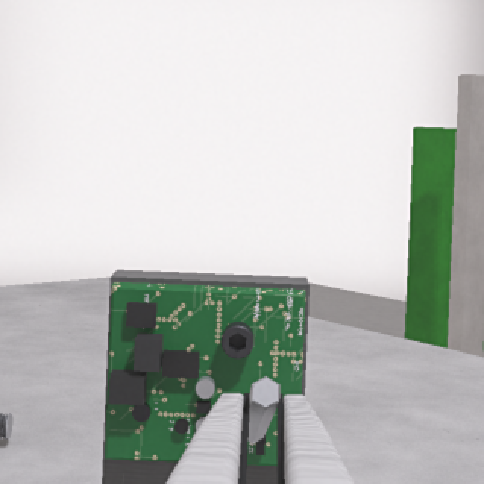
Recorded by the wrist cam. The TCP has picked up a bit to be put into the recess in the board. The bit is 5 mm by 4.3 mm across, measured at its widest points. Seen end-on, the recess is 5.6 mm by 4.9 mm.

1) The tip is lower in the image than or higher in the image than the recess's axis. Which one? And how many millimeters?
0.8 mm lower
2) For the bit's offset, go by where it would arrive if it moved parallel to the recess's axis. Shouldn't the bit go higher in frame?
Yes
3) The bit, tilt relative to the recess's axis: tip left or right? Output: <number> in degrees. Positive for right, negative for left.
-2
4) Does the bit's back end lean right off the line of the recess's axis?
Yes
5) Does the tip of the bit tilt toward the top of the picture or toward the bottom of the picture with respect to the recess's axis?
Down
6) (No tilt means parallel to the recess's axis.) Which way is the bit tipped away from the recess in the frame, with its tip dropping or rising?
dropping
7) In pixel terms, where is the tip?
[253, 431]
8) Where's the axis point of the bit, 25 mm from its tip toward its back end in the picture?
[257, 418]
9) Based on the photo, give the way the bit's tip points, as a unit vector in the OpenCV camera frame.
[-0.03, 0.38, 0.93]
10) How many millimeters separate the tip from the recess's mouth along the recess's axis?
Hard to tell when looking along the axis: roughly 61 to 93 mm. A look from the side would settle it.
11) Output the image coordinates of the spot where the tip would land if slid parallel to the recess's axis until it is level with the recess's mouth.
[253, 345]
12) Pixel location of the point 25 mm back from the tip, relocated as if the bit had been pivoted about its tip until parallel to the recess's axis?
[252, 471]
